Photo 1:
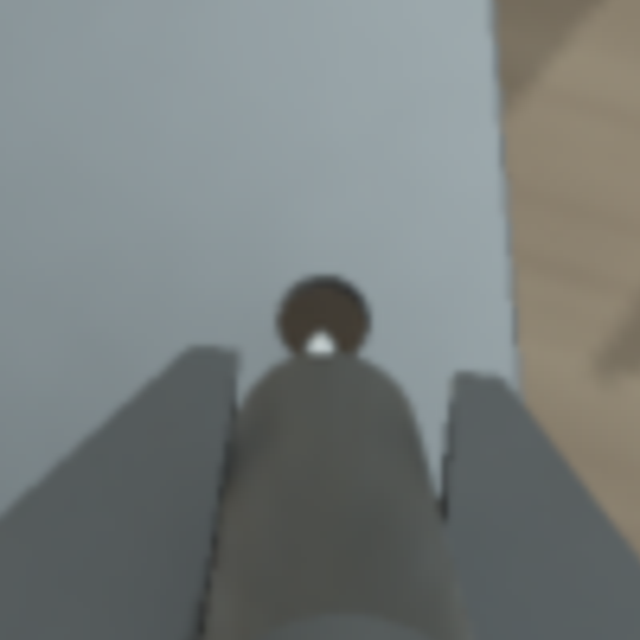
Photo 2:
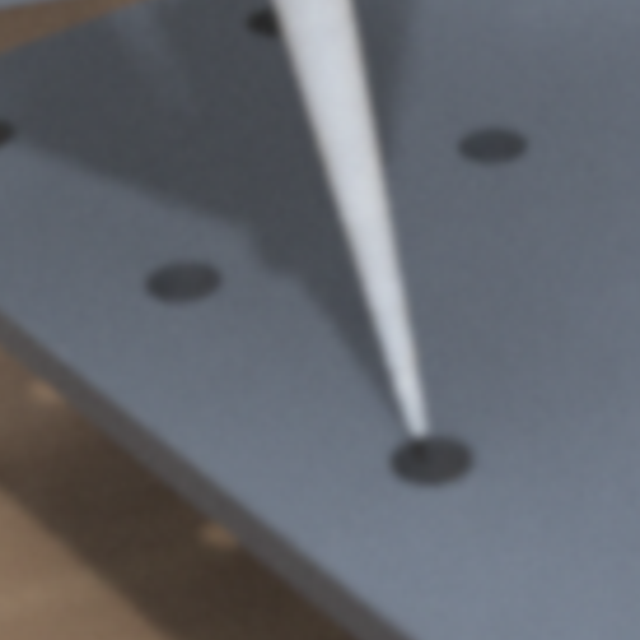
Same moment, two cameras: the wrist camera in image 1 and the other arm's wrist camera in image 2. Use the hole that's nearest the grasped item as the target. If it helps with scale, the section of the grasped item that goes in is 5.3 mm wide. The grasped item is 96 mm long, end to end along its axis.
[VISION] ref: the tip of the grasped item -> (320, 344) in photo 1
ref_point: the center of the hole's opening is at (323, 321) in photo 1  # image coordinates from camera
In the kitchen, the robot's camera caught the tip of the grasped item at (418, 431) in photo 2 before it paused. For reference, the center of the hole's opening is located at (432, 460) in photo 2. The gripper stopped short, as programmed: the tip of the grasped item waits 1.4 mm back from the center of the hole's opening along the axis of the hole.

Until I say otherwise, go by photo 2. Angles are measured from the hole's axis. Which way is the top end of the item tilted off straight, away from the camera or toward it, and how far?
Away from the camera, 15 degrees
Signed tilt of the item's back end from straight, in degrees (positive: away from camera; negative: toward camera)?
+15°
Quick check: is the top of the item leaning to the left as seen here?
Yes.
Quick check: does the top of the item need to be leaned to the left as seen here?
No.
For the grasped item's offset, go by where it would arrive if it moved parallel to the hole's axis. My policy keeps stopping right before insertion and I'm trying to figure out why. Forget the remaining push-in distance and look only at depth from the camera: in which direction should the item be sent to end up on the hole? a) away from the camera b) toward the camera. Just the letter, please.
b
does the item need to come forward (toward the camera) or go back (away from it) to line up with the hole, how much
forward, 1.5 mm
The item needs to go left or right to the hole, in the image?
Right
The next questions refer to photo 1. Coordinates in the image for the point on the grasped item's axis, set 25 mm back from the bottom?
(323, 406)
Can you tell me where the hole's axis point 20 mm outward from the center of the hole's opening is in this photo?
(328, 254)
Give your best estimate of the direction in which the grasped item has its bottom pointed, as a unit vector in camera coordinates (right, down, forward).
[-0.10, -0.13, 0.99]
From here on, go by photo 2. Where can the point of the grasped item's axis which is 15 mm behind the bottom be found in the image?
(366, 219)
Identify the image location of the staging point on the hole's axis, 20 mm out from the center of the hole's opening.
(413, 201)
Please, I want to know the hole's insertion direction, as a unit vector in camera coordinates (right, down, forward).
[0.03, 0.72, 0.69]
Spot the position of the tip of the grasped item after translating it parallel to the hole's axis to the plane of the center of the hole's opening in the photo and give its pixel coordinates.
(419, 447)
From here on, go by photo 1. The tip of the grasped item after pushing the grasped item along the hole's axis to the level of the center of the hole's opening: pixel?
(320, 348)
